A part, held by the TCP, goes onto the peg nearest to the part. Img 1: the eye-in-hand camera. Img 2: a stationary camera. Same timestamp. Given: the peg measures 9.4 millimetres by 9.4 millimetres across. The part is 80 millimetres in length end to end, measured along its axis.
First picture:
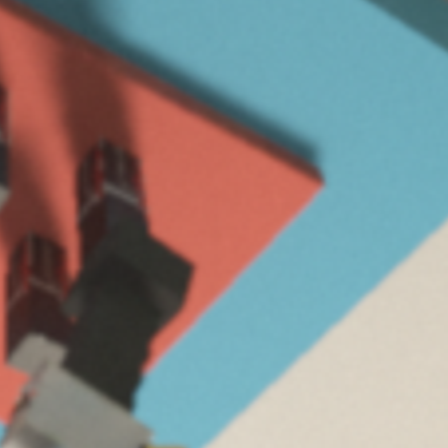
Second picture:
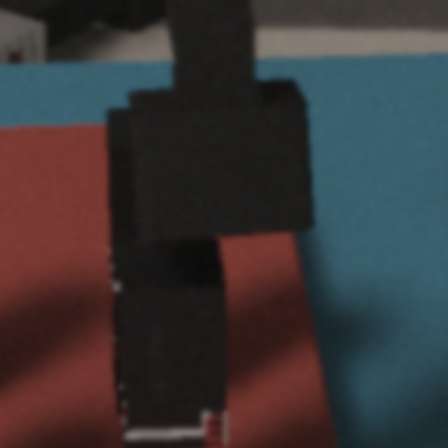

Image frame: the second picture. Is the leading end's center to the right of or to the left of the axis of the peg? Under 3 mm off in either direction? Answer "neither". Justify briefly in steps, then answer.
Leading end at (224, 221), peg at (172, 264)
Gap along the axis ≈ 4.4 mm
Pushed straight on, it lands at (224, 264)
Its miss has a component of 52.6 px to the right
Scale that way ≈ 10.96 px/mm
Offset = 52.6 / 10.96 = 4.8 mm
Answer: right
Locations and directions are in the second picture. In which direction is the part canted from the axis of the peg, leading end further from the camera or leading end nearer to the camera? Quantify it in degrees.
16 degrees nearer
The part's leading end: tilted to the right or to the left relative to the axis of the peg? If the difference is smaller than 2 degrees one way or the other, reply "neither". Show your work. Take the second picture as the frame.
Leading end at (224, 221)
10 mm back along its center line: (216, 109)
If it were straight, that would be at (224, 118)
The difference has a component of 7.9 px to the left
At about 11.29 px/mm, that's 7.9 / 11.29 = 0.7 mm
Its back end leans asin(0.7 / 10) = 4° that way, so its leading end points to the right
Answer: right
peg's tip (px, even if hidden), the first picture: (116, 269)
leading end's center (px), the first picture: (135, 268)
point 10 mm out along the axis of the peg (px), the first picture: (120, 308)
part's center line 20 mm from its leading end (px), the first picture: (111, 340)
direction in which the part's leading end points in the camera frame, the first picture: [0.23, -0.63, 0.74]
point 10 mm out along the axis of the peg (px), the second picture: (170, 164)
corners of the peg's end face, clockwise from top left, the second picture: (118, 242), (219, 238), (227, 287), (122, 291)
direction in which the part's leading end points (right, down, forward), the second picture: [0.07, 0.93, 0.37]
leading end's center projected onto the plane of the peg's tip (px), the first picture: (134, 251)
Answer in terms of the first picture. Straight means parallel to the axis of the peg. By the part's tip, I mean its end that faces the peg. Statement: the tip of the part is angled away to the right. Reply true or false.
true
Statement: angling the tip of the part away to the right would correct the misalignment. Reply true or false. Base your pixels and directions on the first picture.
false
